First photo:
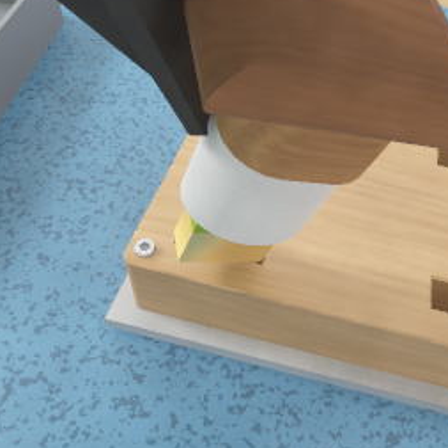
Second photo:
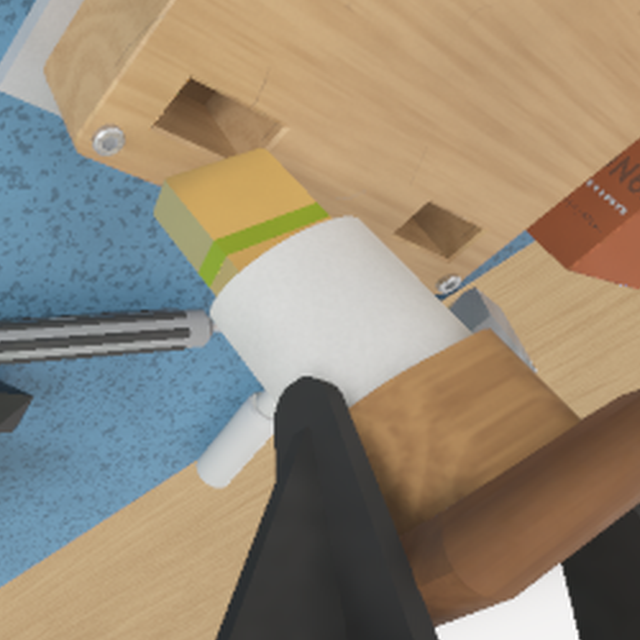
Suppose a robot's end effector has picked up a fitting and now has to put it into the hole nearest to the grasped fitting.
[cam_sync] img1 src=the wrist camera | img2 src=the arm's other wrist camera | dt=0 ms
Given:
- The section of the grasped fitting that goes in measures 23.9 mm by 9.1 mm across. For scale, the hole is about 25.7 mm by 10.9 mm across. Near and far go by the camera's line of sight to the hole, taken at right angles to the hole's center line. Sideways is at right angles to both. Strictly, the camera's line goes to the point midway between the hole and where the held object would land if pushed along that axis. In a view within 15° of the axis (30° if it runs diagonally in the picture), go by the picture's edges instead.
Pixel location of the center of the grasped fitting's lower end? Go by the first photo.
[217, 248]
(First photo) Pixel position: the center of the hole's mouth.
[224, 238]
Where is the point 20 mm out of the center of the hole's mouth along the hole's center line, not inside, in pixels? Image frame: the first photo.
[226, 193]
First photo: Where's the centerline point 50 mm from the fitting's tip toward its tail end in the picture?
[291, 129]
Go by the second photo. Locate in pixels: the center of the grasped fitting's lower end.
[207, 178]
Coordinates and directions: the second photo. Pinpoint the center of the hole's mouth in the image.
[222, 128]
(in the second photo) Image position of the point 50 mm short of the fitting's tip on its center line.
[390, 390]
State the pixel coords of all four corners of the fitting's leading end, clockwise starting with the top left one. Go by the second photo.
[165, 178], [260, 147], [245, 179], [153, 210]
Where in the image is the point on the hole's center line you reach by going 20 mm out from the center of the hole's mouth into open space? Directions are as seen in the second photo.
[267, 193]
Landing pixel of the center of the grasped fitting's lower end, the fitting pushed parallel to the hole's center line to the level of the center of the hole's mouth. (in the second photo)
[196, 161]
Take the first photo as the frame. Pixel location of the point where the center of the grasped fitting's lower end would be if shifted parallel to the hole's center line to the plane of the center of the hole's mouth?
[217, 259]
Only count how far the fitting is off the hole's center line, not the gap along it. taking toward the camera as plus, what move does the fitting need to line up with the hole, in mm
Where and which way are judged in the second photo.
+3.5 mm
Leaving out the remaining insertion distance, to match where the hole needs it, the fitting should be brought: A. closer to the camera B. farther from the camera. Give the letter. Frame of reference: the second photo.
A
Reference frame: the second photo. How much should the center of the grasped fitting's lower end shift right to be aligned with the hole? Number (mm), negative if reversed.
7.3
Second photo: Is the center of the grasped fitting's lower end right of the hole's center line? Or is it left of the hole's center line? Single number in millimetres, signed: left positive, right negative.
7.3
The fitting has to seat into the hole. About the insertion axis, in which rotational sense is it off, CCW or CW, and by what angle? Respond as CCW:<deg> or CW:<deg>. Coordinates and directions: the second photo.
CCW:28
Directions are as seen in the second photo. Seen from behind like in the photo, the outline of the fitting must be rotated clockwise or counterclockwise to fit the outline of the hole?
clockwise
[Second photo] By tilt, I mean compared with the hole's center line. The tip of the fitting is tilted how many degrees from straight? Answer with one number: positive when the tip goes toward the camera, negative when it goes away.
+16°
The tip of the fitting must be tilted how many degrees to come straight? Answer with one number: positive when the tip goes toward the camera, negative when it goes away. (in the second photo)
-16°
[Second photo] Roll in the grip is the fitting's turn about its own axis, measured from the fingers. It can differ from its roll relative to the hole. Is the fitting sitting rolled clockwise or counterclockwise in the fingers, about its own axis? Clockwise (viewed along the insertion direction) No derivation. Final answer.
Counterclockwise
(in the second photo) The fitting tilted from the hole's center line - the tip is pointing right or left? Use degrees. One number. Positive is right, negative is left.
-8
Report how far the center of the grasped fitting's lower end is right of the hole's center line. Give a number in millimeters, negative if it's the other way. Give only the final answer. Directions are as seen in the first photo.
-2.0
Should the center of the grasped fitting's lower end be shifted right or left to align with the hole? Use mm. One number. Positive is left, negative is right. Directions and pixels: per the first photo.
-2.0
